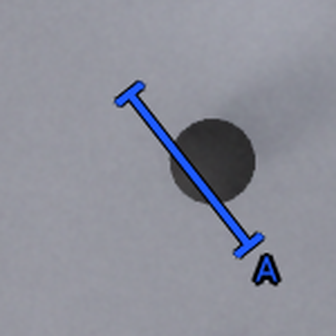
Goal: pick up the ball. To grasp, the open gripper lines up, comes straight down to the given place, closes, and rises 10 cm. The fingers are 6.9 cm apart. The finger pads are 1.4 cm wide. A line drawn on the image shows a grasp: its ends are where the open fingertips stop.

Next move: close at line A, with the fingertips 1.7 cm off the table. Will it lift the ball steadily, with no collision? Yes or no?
Yes
